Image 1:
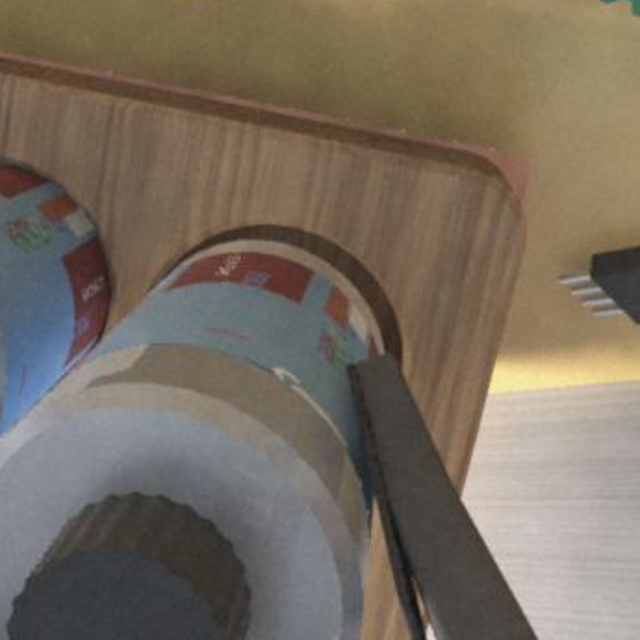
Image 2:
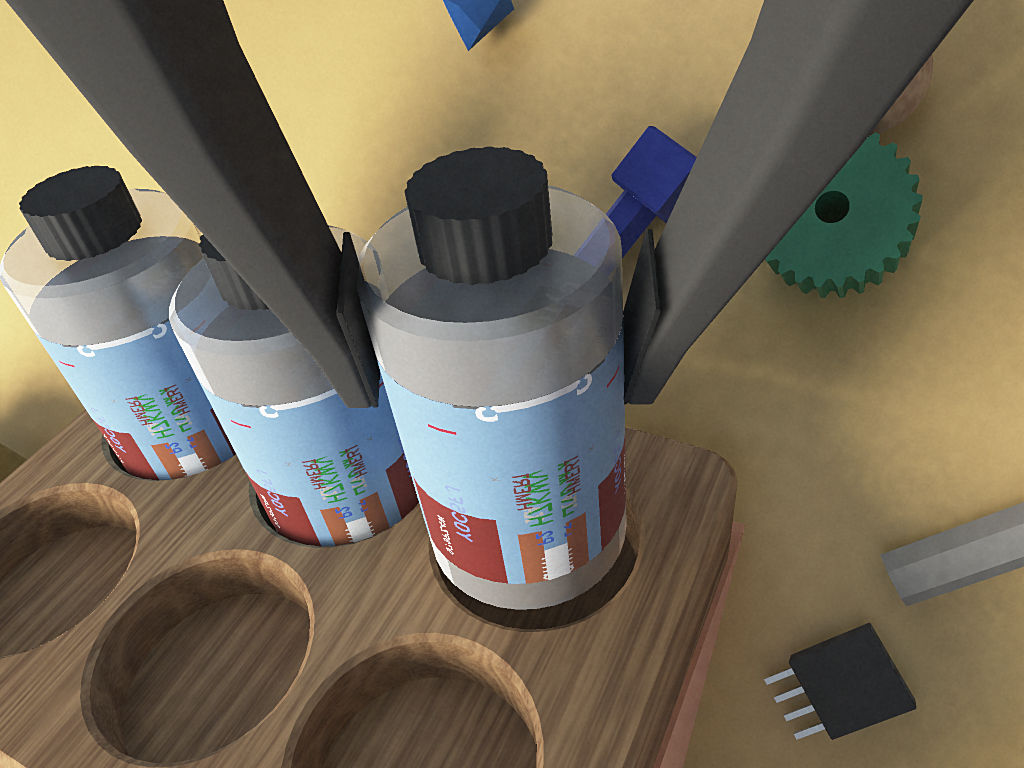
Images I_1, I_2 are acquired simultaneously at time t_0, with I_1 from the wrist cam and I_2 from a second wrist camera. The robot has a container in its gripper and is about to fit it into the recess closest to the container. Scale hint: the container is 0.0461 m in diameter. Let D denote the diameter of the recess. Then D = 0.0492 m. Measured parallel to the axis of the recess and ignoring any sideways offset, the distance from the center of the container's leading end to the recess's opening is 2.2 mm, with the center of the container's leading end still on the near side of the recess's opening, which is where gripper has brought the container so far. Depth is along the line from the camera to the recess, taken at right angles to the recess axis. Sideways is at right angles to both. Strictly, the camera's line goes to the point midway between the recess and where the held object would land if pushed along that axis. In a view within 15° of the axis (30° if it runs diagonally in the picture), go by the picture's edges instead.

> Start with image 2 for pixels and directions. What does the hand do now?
Move the container 0.0014 m right. Then guide it straight in.

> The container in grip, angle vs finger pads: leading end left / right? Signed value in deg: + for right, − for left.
6
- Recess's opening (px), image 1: x=268, y=354
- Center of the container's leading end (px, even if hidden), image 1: x=259, y=359
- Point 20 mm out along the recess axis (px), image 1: x=251, y=391
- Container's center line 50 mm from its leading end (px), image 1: x=204, y=473
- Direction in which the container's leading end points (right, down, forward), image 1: [0.24, -0.16, 0.96]
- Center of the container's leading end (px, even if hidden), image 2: x=528, y=527
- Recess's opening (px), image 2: x=535, y=532
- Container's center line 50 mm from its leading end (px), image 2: x=505, y=374
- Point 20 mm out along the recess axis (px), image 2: x=527, y=479
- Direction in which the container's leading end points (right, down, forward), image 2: [0.11, 0.73, 0.68]
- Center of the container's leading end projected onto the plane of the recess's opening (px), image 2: x=529, y=532
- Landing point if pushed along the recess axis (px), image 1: x=261, y=355
